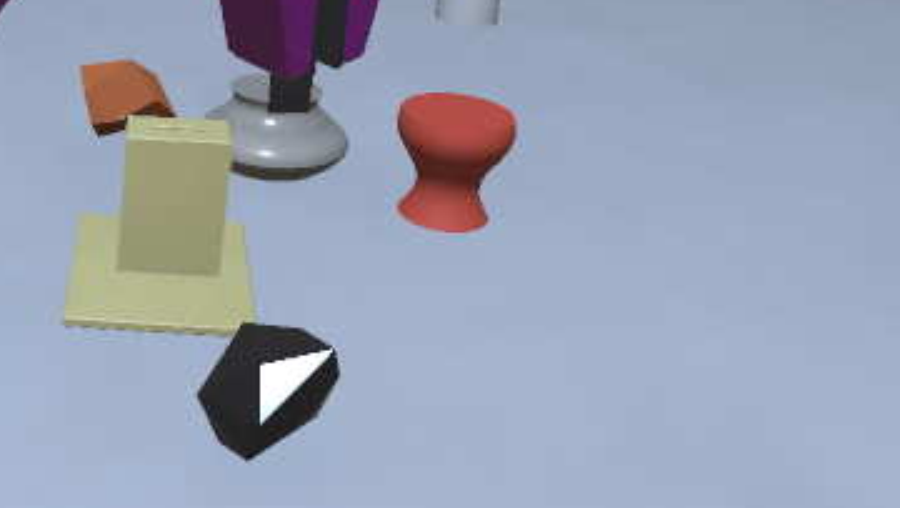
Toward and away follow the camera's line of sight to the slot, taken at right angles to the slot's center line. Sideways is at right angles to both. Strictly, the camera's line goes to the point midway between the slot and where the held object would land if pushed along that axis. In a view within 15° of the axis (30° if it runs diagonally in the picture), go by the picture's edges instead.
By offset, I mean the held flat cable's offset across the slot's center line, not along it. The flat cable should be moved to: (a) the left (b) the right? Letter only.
a
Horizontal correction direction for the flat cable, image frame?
left
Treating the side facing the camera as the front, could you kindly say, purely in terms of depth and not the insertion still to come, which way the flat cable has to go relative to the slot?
Toward the front
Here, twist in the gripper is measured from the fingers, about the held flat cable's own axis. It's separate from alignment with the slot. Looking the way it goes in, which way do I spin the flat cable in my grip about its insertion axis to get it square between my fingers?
Counterclockwise
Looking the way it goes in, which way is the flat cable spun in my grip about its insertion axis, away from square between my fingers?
Clockwise
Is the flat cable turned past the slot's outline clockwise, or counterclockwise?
counterclockwise
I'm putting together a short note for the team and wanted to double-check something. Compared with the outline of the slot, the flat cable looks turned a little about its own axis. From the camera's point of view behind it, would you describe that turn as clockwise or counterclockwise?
Counterclockwise
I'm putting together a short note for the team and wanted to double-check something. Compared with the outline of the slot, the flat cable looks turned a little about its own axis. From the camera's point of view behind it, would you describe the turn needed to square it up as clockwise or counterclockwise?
Clockwise
